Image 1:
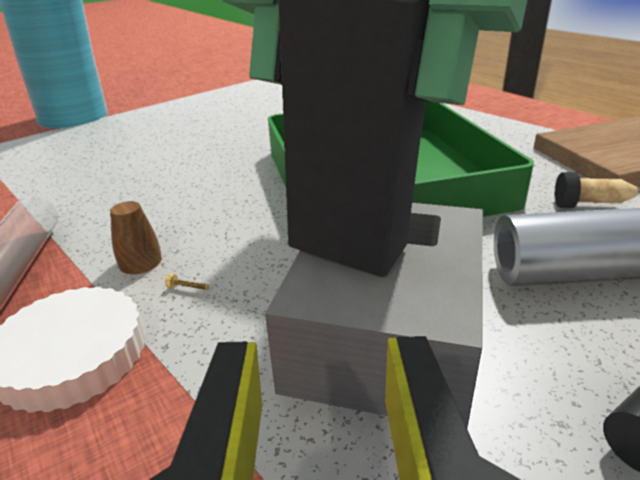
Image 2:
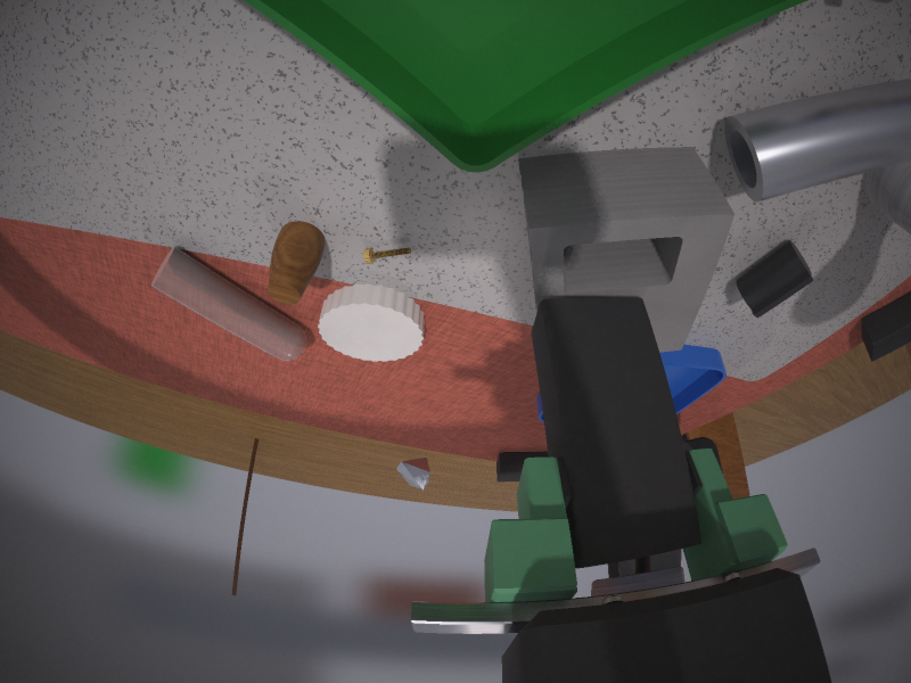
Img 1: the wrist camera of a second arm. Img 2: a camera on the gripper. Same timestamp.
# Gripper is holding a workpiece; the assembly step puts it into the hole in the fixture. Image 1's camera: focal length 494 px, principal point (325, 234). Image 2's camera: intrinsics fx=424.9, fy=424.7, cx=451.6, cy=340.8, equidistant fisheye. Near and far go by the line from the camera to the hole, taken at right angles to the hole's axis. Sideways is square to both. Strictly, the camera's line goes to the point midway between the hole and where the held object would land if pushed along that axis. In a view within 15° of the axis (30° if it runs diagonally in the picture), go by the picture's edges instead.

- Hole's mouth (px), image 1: (389, 225)
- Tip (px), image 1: (347, 244)
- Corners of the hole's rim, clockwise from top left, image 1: (347, 206), (441, 215), (437, 247), (333, 235)
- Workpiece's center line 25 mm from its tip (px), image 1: (350, 187)
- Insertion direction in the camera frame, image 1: [0.03, 0.85, 0.53]
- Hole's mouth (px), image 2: (622, 266)
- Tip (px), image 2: (586, 316)
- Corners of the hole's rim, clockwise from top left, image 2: (563, 246), (684, 236), (670, 284), (564, 294)
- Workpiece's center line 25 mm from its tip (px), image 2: (599, 375)
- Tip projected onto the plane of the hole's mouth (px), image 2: (585, 309)
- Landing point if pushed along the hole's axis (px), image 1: (347, 252)
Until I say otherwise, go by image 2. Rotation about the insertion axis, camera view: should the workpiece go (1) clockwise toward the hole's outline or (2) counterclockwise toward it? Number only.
2
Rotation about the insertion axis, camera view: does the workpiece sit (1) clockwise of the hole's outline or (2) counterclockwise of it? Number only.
1
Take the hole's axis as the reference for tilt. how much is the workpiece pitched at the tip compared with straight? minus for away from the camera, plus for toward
+3°
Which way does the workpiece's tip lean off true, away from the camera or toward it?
Toward
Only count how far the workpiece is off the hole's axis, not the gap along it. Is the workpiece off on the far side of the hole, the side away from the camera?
Yes
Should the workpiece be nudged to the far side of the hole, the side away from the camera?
No
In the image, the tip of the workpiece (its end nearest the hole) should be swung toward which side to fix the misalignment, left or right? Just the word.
right
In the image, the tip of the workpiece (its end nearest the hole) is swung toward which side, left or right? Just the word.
left
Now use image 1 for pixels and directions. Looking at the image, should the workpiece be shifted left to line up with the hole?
No
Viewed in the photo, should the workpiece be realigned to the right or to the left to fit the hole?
Right
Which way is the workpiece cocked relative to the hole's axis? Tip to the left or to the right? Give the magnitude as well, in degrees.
3° left
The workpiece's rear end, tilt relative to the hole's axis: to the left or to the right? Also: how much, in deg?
3° right
